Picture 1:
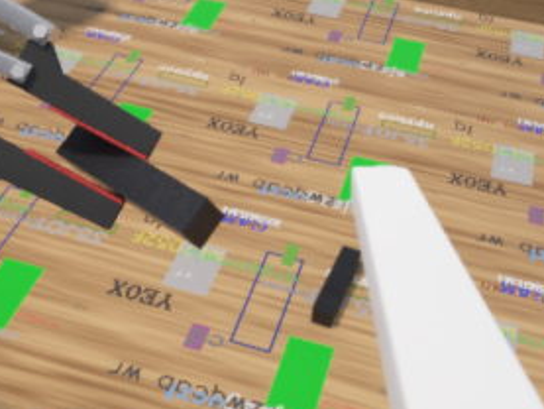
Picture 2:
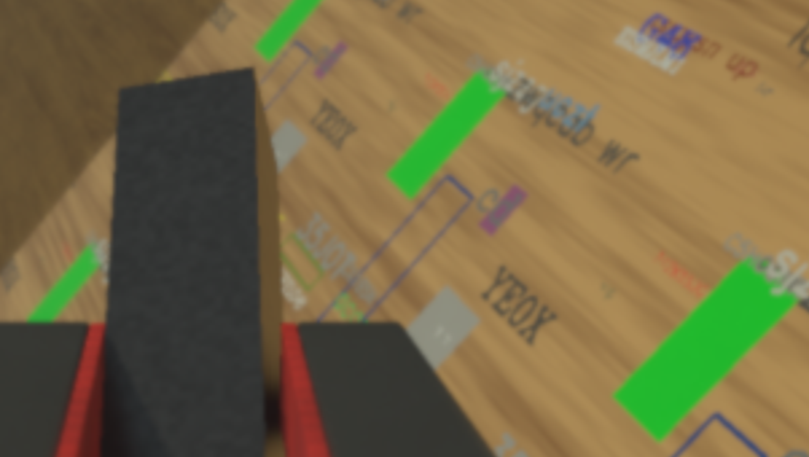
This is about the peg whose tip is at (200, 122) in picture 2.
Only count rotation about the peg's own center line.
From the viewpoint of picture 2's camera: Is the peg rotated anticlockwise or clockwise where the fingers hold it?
Anticlockwise

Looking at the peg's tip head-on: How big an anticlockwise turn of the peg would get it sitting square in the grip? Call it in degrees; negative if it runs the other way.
+12

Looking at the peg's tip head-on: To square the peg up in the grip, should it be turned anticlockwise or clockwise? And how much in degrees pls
12° anticlockwise

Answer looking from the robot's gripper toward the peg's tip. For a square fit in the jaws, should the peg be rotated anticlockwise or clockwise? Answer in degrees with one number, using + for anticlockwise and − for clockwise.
-12
